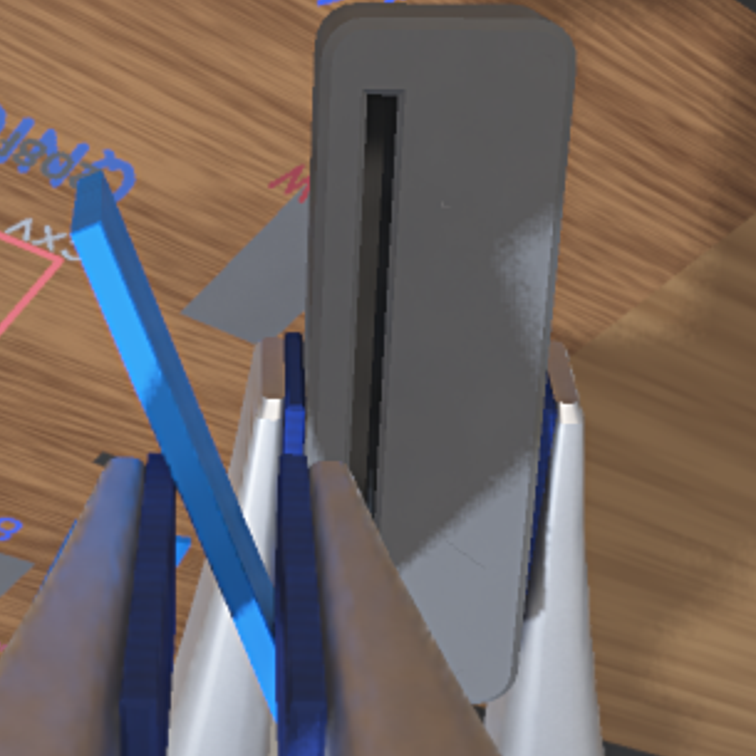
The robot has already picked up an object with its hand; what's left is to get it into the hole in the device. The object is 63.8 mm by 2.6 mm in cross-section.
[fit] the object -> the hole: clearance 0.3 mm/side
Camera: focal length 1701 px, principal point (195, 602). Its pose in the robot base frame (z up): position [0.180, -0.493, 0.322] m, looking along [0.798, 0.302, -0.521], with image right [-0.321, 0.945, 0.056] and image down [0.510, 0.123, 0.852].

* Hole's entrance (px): (367, 388)
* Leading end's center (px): (210, 466)
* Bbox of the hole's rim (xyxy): [341, 95, 398, 644]
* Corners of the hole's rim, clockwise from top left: (367, 95), (398, 95), (368, 644), (341, 643)
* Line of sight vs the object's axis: 16.0°
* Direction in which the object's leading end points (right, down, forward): [-0.05, -0.35, 0.94]
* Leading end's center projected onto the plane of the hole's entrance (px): (212, 407)
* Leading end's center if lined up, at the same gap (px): (381, 445)
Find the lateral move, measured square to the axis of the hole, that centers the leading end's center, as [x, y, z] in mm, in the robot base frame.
[-7.7, 16.0, 0.0]
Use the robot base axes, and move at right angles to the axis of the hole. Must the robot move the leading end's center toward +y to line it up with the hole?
Yes
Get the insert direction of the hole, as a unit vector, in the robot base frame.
[0.51, 0.25, -0.83]
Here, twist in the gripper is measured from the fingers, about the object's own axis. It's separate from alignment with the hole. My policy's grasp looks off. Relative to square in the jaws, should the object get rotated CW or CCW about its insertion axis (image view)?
CW
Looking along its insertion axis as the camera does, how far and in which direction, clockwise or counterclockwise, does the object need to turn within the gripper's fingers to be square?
It needs to turn 22.3° clockwise in the fingers.
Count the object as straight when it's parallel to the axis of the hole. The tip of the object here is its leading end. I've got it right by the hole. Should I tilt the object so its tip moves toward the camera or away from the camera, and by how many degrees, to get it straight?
Tip toward the camera, 3.8°
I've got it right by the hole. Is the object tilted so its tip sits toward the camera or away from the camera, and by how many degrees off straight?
Tip away from the camera, 3.8°
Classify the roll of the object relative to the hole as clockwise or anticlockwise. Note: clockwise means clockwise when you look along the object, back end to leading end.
Anticlockwise
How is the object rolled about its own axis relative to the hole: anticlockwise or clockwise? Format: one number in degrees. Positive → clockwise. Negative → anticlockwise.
-22.2
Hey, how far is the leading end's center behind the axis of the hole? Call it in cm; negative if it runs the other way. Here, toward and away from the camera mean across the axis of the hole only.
0.0
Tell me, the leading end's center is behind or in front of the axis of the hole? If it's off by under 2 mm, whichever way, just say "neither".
neither
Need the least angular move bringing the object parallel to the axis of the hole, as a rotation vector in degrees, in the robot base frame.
[2, 5, 3]
